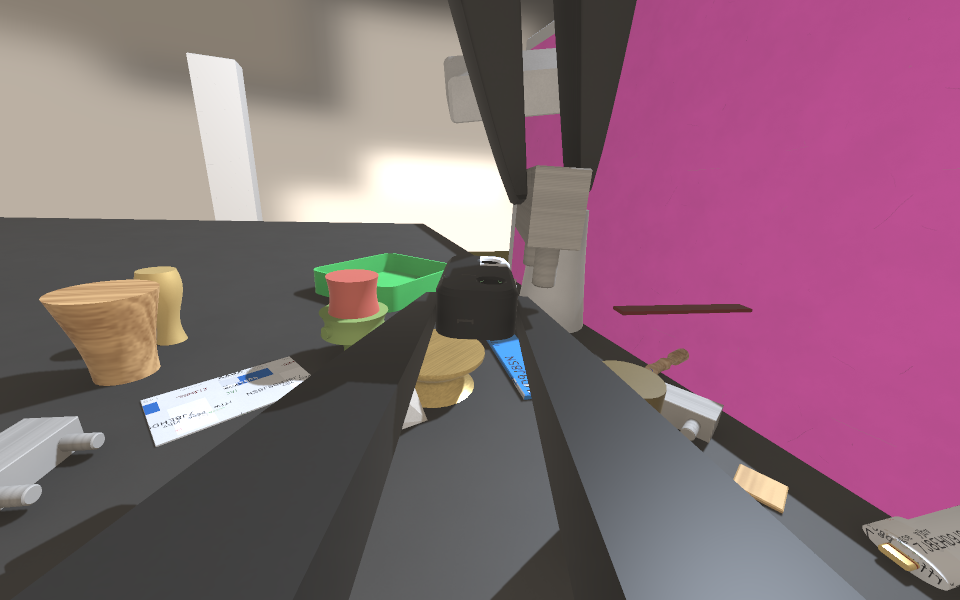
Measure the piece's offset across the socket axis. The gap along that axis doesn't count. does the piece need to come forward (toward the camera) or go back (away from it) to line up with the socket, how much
back, 3.0 mm
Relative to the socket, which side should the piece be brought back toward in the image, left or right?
Left
